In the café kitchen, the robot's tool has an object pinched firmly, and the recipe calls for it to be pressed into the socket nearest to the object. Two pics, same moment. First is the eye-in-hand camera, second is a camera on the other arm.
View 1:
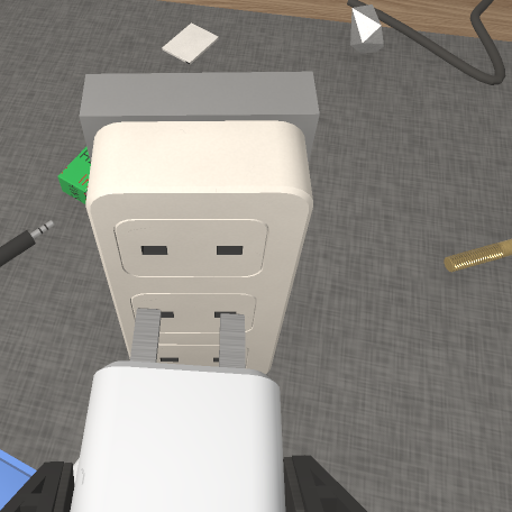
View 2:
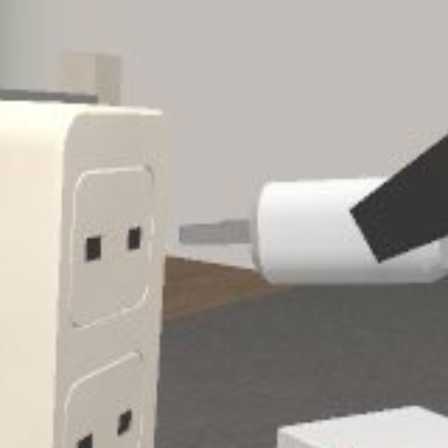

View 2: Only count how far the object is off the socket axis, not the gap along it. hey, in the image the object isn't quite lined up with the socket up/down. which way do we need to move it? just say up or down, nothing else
down

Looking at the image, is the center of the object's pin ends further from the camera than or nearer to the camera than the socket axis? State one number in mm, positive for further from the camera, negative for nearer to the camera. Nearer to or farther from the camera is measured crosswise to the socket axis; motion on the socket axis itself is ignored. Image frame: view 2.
-1

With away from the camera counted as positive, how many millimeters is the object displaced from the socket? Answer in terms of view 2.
-1 mm

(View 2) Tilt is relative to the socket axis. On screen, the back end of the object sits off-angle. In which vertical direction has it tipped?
Up

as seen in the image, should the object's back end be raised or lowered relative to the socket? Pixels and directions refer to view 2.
it should be lowered.

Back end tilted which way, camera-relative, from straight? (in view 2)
Toward the camera.

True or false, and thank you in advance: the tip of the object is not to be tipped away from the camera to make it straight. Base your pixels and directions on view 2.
True
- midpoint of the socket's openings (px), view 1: (191, 250)
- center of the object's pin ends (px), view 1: (190, 314)
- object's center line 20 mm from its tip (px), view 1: (186, 386)
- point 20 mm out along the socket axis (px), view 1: (191, 314)
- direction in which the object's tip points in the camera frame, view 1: [0.07, -0.72, 0.69]
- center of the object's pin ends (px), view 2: (204, 231)
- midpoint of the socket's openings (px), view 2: (114, 243)
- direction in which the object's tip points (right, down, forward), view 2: [-0.92, 0.00, 0.39]
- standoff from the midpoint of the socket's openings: 22 mm
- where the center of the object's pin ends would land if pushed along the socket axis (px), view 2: (115, 221)
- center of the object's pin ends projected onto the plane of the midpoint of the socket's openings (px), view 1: (191, 241)
